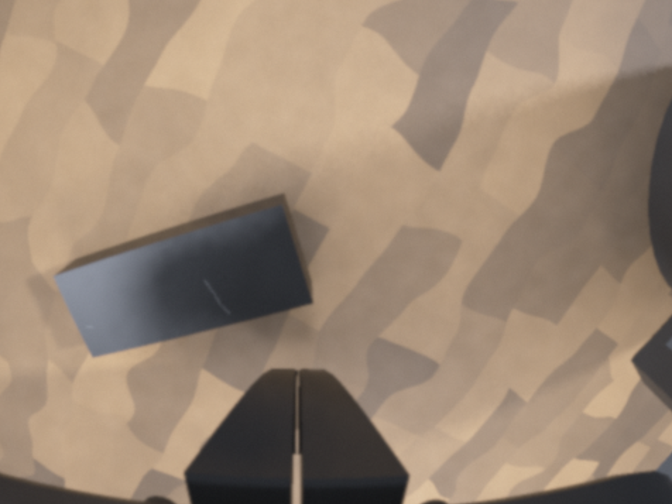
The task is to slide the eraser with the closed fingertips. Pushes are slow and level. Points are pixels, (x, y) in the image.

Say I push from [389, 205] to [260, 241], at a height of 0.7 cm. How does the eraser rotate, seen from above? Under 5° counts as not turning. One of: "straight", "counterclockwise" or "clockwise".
straight
